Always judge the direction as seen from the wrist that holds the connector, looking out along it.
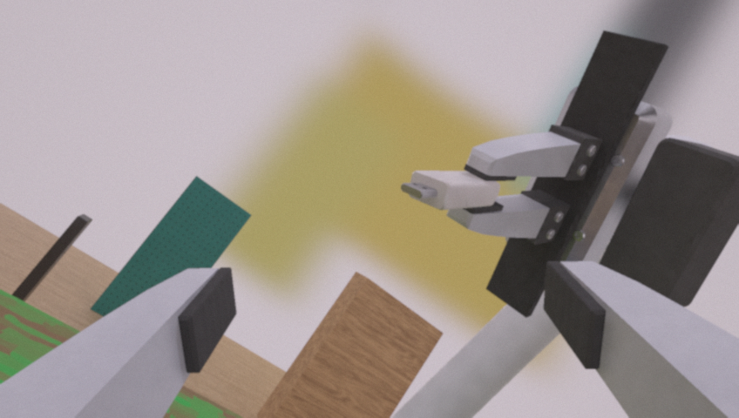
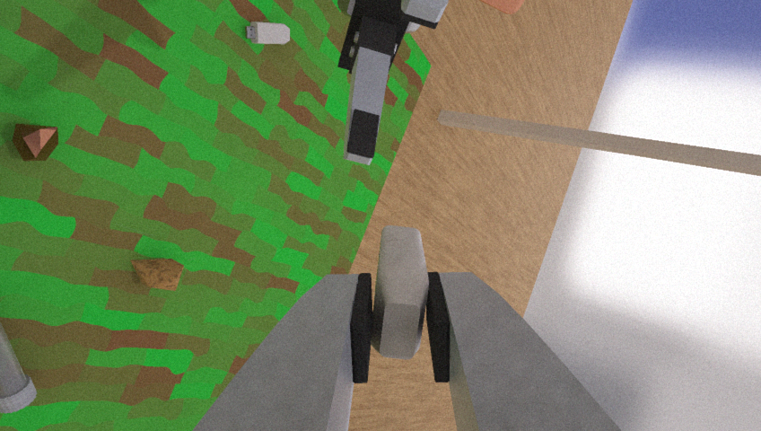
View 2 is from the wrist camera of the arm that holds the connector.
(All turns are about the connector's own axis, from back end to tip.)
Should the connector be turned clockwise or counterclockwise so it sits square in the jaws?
counterclockwise
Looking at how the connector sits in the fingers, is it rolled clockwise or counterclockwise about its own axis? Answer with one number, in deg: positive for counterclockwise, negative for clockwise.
-8
